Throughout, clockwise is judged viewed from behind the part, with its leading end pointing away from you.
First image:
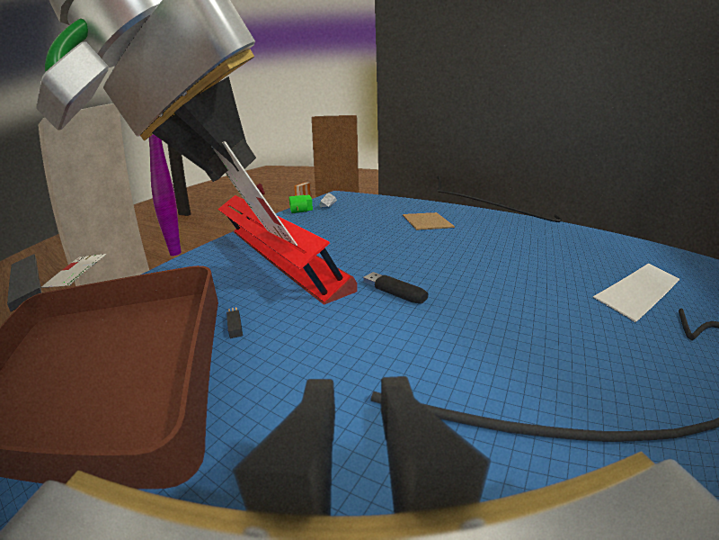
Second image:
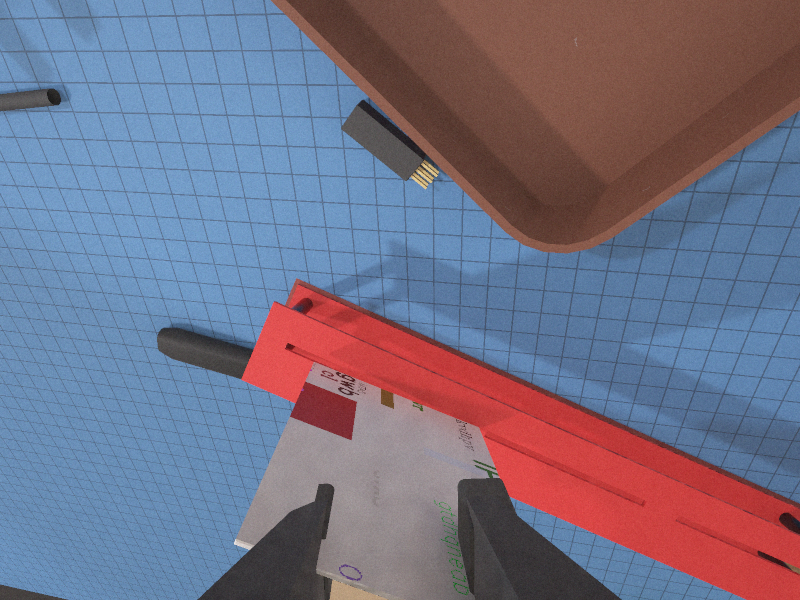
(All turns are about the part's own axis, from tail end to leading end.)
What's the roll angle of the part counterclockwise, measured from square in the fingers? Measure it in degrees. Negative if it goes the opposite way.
-24
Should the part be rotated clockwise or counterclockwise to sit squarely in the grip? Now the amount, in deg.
24° counterclockwise
